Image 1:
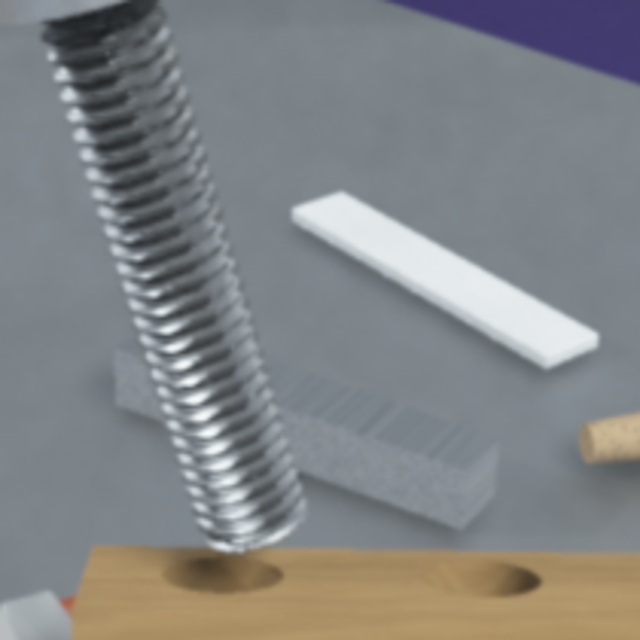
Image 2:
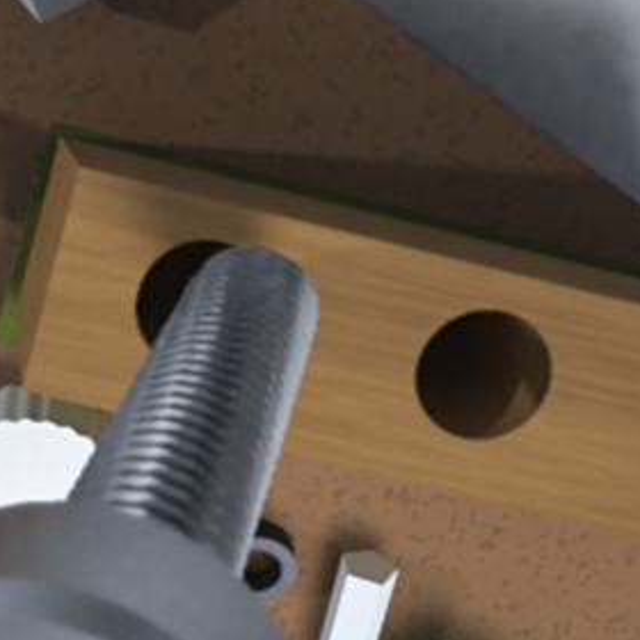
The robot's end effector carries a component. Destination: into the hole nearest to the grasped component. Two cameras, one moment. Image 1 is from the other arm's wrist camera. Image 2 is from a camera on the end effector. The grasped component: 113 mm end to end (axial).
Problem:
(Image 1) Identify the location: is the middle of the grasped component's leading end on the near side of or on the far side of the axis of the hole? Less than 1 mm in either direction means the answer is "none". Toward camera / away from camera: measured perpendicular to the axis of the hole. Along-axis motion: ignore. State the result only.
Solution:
far side
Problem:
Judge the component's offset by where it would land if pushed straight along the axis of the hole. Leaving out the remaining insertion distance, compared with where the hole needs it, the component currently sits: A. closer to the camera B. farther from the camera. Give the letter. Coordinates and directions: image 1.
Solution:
B
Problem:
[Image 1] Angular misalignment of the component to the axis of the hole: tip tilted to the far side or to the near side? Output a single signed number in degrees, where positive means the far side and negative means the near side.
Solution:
14
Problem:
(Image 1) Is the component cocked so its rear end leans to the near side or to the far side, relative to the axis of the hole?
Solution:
near side
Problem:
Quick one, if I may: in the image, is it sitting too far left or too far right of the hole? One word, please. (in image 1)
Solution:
right
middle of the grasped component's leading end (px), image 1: (254, 524)
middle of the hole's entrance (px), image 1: (222, 574)
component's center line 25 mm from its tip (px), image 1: (217, 401)
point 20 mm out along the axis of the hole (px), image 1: (223, 464)
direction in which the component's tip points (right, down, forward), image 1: [0.23, 0.83, 0.50]
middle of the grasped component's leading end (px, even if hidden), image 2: (252, 305)
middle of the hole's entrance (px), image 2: (203, 306)
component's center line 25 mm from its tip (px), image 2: (224, 369)
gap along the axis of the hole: 8.4 mm
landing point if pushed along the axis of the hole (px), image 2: (242, 295)
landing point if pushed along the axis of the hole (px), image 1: (254, 569)
